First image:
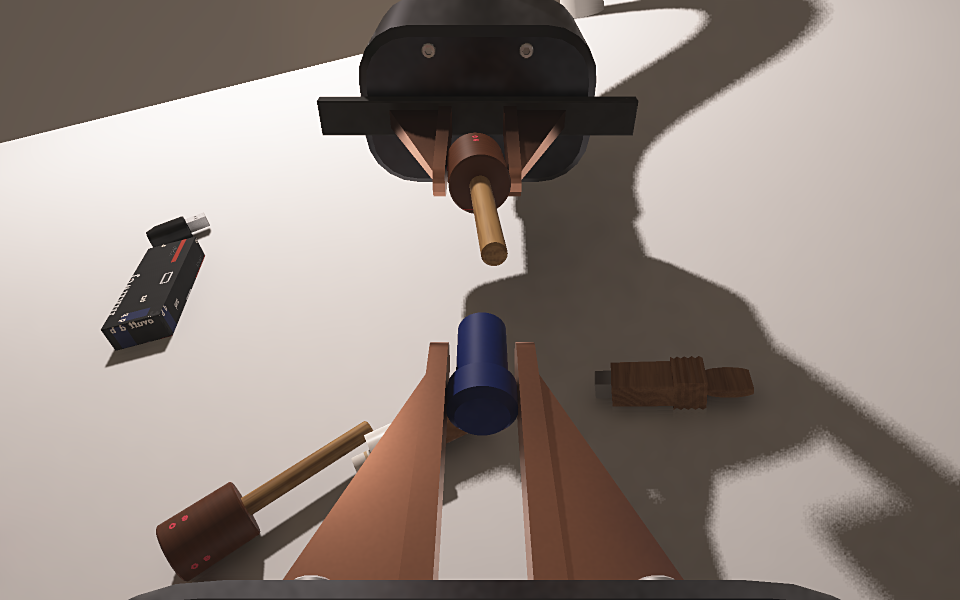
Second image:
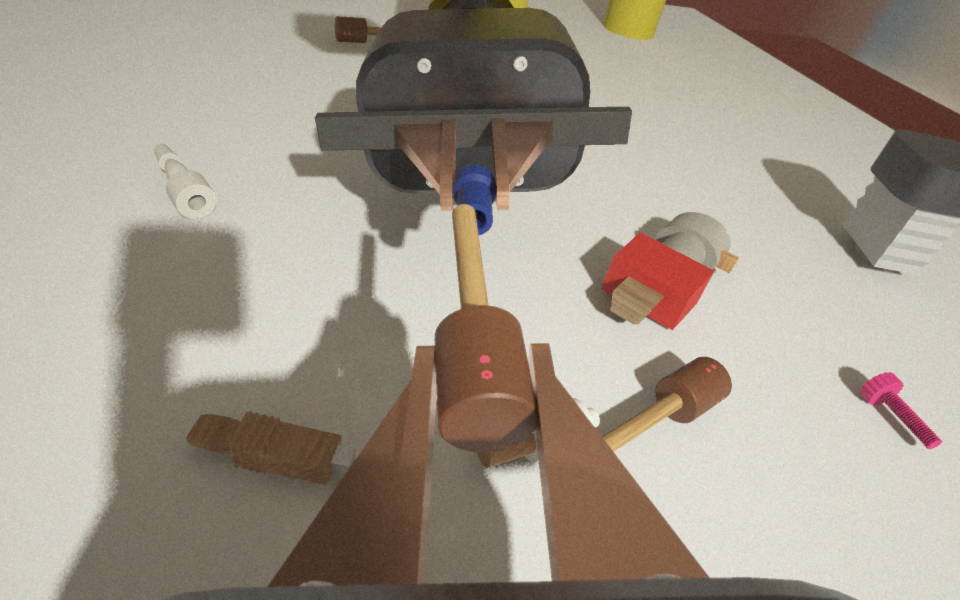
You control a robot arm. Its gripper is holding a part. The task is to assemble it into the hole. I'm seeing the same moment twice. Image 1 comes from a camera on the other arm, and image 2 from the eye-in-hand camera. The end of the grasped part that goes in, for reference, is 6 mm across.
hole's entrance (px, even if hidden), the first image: (481, 331)
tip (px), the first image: (494, 255)
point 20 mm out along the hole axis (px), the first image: (481, 276)
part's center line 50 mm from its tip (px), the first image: (478, 177)
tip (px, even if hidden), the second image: (463, 212)
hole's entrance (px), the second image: (474, 220)
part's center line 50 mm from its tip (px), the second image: (481, 361)
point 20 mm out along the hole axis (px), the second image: (475, 259)
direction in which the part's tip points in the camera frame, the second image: [-0.09, -0.69, 0.72]
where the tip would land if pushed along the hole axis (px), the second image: (463, 188)
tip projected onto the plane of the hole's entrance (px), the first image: (495, 292)

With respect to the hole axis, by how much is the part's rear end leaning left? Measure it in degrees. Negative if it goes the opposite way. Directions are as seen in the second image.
-5

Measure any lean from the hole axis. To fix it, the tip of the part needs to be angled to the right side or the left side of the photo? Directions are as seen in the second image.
It needs to be angled to the right side.

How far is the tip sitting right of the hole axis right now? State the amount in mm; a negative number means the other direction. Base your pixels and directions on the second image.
-3.1

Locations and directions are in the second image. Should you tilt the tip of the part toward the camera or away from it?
away

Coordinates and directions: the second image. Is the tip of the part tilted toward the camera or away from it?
toward

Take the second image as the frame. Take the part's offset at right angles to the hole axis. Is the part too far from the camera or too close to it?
Too close to the camera, by 10.2 mm.

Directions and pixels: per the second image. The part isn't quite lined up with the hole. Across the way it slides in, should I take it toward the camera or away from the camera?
away

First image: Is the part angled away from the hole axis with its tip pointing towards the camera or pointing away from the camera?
towards

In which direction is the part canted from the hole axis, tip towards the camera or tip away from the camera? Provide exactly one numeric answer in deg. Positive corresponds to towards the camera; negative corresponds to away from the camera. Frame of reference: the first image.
+6

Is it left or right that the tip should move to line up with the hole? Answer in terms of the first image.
left
